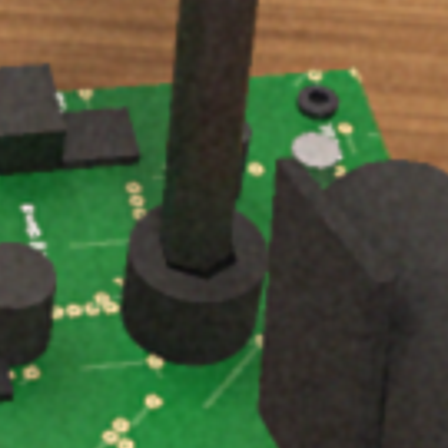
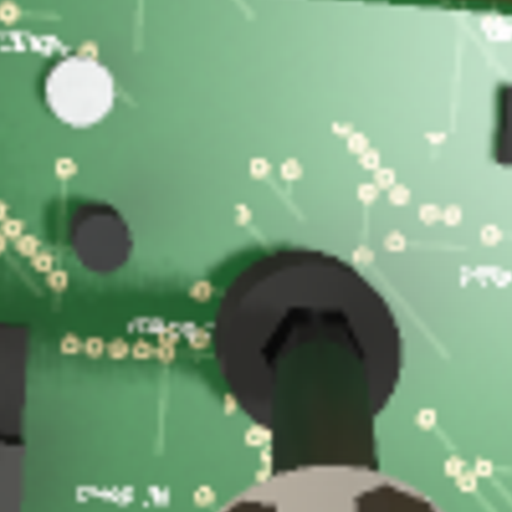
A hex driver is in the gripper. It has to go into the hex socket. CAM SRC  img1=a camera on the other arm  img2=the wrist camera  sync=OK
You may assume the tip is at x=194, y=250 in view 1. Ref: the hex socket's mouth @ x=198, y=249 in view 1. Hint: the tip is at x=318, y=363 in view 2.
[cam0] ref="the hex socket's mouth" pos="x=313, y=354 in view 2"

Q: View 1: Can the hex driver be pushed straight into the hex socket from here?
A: Not yet. Swing the hex driver's back end 3 degrees right and 5 degrees to the near side, pivoting on its tip. Twist it 4 degrees clockwise, as seen from its back end. Then guide it straight in.
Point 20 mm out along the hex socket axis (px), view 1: x=226, y=76
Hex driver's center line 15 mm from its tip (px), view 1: x=207, y=109
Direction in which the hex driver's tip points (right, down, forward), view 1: [-0.01, 0.73, 0.68]
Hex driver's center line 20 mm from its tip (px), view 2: x=321, y=415
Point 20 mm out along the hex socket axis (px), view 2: x=349, y=403
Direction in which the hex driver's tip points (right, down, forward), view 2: [-0.08, -0.30, 0.95]
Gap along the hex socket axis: 0.4 mm
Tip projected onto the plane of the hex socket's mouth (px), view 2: x=318, y=362
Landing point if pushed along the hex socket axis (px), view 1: x=193, y=253

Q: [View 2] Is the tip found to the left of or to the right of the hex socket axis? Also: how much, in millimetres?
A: Right, 0.3 mm
